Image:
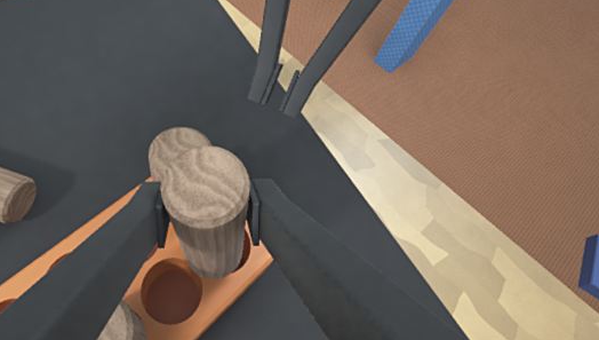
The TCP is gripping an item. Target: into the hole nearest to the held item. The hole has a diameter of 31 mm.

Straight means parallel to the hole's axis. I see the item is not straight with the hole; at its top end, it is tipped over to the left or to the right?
It is tipped to the left.
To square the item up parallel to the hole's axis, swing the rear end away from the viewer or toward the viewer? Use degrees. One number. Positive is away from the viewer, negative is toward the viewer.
2
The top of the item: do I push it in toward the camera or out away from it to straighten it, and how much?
Out away from the camera, 2 degrees
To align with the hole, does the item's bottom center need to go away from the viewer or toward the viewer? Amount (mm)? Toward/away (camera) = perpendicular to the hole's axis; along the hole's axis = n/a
5.3 mm away
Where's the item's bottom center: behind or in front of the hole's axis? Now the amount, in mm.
5.3 mm in front
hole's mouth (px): (222, 244)
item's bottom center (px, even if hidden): (213, 249)
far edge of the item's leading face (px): (220, 225)
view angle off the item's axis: 15°
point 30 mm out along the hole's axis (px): (227, 226)
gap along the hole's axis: 4.8 mm
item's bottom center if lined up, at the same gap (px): (223, 241)
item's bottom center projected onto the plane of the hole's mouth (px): (212, 251)
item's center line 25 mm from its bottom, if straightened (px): (217, 234)
